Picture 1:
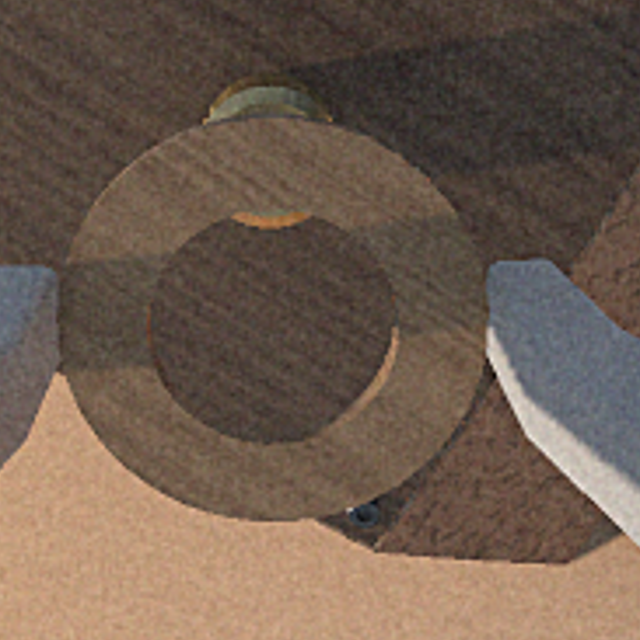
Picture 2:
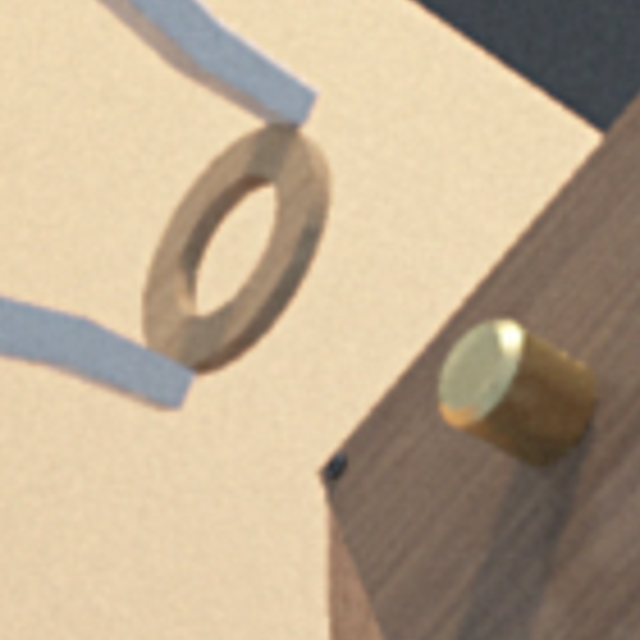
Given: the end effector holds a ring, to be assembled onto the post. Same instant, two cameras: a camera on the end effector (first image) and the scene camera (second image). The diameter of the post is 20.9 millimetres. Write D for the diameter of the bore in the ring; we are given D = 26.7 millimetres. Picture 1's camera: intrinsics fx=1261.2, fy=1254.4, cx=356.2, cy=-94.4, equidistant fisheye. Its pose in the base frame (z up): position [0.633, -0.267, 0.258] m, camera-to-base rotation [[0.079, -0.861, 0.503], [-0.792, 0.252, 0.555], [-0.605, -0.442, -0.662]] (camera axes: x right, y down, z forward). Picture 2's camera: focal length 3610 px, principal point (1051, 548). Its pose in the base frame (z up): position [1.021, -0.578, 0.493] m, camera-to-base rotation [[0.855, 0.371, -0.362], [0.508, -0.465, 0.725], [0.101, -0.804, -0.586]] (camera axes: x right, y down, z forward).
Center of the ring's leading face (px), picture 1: (272, 318)
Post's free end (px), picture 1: (269, 160)
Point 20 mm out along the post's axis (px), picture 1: (269, 186)
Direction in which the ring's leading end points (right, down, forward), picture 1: [-0.08, 0.03, 1.00]
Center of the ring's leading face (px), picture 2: (245, 255)
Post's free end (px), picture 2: (471, 367)
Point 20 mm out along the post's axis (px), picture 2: (384, 317)
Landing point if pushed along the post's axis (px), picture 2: (439, 365)
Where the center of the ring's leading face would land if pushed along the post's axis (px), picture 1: (271, 230)
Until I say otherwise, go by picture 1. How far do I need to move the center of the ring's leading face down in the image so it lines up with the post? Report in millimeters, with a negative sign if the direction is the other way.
-10
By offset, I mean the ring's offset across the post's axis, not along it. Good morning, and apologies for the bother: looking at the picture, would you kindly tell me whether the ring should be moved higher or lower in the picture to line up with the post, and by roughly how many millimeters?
Higher, by 10 mm
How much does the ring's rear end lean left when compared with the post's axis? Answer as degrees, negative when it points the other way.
-0.7
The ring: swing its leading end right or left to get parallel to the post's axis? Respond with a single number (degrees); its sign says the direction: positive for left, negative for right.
-0.7
